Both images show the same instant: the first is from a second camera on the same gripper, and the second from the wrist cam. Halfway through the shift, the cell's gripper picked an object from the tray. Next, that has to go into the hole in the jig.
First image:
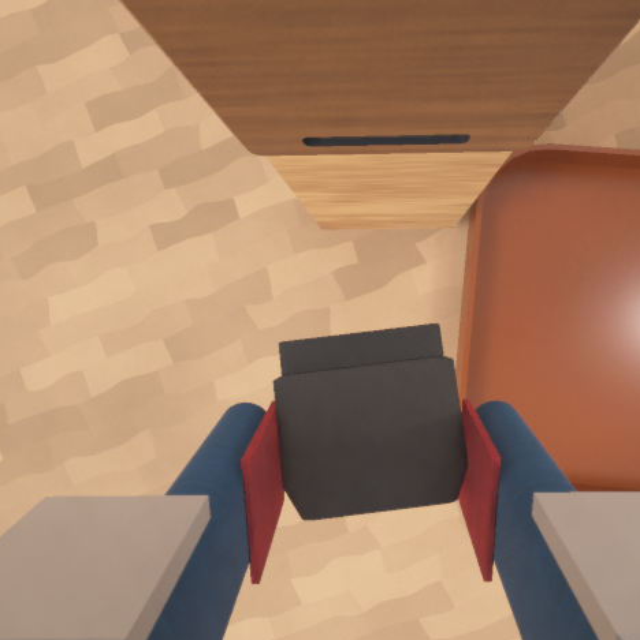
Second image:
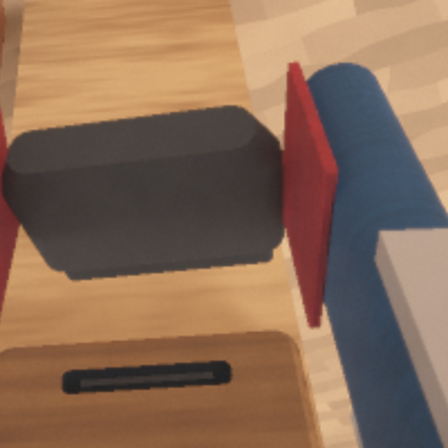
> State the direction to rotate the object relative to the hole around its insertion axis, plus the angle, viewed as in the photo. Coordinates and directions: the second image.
counterclockwise, 2°
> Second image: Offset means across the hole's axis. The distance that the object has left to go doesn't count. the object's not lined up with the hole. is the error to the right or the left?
to the right
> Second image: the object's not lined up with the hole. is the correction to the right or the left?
to the left
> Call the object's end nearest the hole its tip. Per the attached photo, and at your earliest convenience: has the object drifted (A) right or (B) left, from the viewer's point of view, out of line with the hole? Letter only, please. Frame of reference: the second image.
A
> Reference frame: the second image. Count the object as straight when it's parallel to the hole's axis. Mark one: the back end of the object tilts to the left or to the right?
left
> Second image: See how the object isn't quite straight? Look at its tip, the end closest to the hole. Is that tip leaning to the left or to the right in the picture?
Right
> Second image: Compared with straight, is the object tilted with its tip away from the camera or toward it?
It's tilted with its tip away from the camera.
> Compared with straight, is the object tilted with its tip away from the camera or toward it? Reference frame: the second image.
It's tilted with its tip away from the camera.
